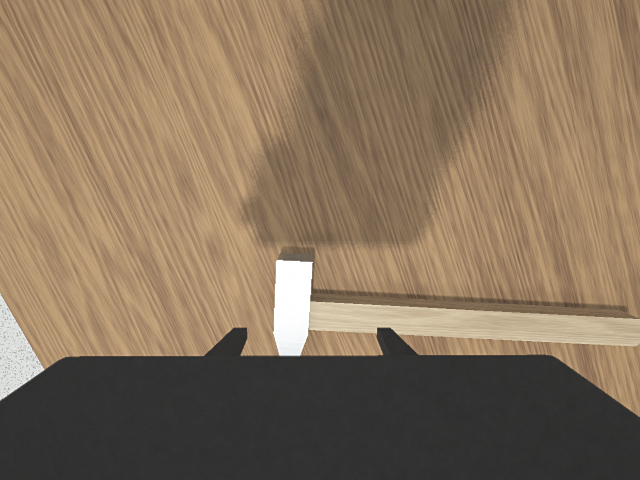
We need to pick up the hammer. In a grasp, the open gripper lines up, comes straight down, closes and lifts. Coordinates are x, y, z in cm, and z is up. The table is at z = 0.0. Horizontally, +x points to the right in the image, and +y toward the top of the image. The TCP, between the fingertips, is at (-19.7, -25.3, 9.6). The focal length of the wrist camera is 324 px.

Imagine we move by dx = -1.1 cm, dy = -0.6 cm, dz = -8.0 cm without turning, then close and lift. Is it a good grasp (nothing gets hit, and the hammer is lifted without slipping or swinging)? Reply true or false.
true

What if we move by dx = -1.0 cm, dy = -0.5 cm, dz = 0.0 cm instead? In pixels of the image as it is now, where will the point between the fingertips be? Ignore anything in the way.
(283, 346)

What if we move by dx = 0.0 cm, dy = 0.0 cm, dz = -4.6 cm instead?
(312, 289)
